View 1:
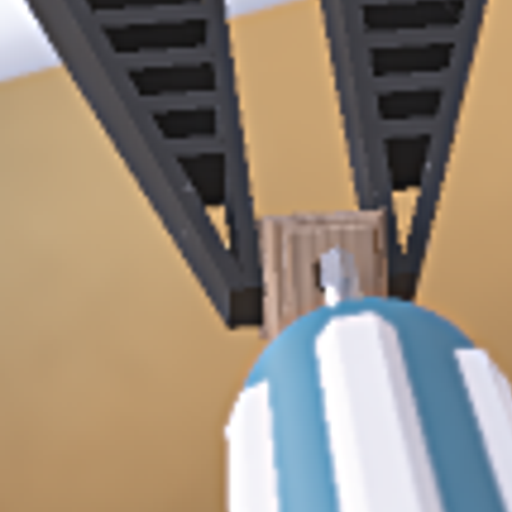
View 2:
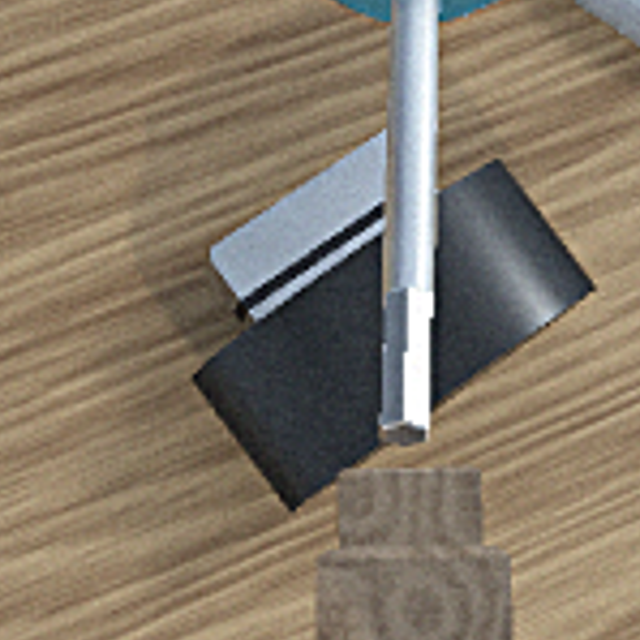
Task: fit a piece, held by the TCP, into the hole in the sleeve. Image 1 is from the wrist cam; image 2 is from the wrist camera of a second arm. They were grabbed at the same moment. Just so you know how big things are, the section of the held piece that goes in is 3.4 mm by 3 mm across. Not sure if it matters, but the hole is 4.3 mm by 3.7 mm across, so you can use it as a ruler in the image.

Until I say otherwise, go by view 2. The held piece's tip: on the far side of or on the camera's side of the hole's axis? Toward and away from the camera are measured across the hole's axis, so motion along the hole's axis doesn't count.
Camera's side
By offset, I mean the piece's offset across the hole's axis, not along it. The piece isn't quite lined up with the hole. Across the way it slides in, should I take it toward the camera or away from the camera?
away
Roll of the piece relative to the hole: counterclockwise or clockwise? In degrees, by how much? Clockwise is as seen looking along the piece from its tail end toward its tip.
Can't tell exactly from this view: somewhere between 11.0° clockwise and 20.0° counterclockwise. A closer look or another angle would help.
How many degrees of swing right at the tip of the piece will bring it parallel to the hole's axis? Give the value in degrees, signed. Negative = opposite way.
+2.6
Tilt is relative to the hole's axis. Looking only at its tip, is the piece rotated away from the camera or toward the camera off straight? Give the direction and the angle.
Toward the camera, 17.4°
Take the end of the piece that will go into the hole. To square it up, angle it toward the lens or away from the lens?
Away from the lens
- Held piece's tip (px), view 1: [337, 263]
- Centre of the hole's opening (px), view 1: [333, 275]
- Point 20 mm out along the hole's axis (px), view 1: [357, 274]
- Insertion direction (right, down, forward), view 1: [-0.07, -0.13, 0.99]
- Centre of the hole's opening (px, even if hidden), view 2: [406, 480]
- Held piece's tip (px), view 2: [404, 435]
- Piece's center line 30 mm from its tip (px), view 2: [413, 57]
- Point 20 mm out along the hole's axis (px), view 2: [398, 177]
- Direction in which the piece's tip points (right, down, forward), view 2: [-0.05, 0.92, -0.39]
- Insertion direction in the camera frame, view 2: [0.02, 0.99, -0.11]
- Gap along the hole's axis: 3 mm
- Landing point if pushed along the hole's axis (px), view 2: [405, 476]
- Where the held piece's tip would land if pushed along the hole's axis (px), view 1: [334, 263]
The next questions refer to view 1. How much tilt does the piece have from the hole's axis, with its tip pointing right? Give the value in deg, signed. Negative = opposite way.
+2.4
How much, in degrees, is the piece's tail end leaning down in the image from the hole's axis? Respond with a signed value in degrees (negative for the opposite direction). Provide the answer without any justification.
+17.4
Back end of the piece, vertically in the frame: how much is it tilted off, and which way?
17.4°, down
